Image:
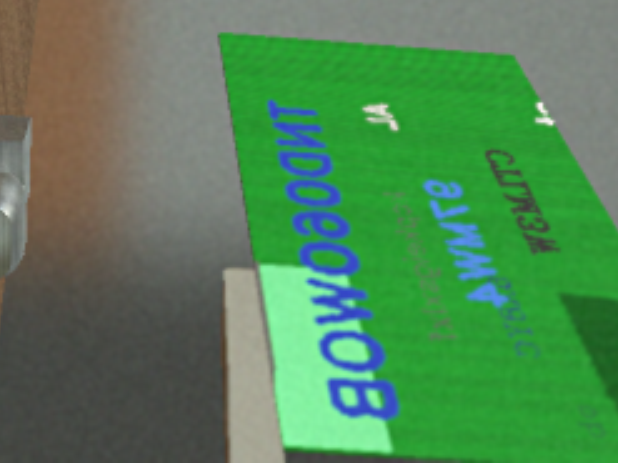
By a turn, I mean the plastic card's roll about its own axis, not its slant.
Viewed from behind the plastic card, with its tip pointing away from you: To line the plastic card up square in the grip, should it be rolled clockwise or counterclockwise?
counterclockwise
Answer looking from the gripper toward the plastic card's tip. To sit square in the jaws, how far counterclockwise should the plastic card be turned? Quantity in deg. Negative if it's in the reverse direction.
5
